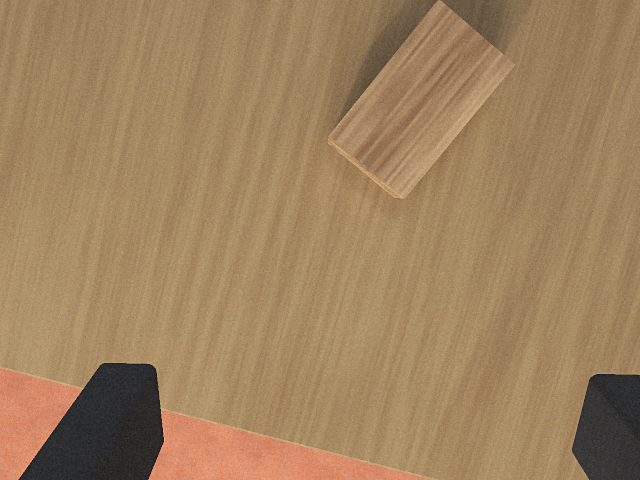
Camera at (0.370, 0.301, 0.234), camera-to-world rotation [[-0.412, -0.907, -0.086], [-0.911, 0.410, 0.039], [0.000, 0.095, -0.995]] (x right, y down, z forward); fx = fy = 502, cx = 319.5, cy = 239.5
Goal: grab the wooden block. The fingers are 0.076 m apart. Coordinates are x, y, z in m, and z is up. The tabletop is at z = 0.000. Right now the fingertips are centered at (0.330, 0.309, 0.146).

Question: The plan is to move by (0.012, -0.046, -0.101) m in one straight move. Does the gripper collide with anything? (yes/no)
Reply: no

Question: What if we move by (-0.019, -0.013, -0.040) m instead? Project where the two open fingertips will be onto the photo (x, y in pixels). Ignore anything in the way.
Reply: (284, 387) and (572, 393)

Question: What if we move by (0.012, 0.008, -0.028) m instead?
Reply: (143, 324) and (466, 332)
